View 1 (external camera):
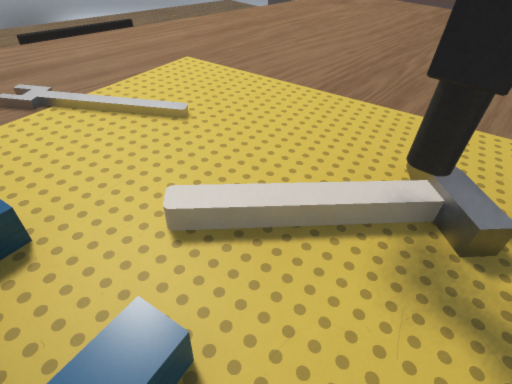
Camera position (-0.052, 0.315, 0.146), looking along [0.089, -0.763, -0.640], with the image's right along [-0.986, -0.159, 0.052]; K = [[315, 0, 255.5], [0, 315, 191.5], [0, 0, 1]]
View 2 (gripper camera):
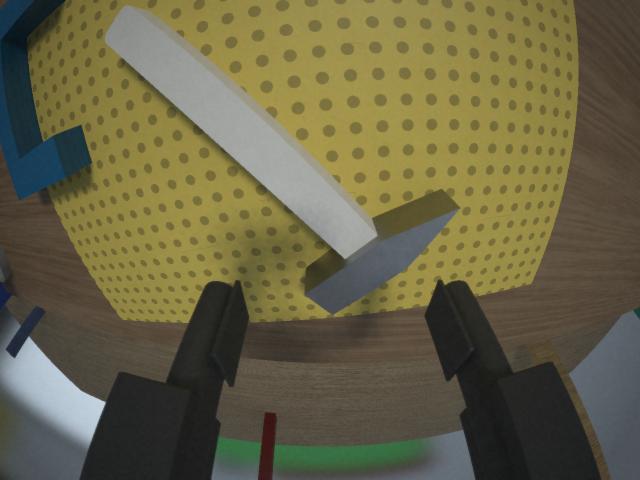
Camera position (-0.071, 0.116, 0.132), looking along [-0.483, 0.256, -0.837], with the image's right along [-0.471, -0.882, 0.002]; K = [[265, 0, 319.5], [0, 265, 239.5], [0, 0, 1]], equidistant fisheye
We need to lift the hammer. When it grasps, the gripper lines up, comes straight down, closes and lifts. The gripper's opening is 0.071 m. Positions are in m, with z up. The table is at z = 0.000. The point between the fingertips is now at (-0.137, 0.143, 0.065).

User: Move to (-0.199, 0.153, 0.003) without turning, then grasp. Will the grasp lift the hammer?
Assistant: No.

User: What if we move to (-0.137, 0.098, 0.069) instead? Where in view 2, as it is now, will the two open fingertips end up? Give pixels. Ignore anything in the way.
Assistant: (358, 261) and (531, 257)

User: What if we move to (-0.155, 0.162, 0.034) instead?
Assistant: (249, 290) and (384, 290)

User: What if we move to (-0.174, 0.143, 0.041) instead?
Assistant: (298, 310) and (430, 307)

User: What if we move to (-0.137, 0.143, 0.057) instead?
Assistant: (249, 285) and (424, 284)

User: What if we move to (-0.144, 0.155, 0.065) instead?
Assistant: (232, 318) and (405, 319)

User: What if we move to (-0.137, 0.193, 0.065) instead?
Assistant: (169, 328) and (317, 339)
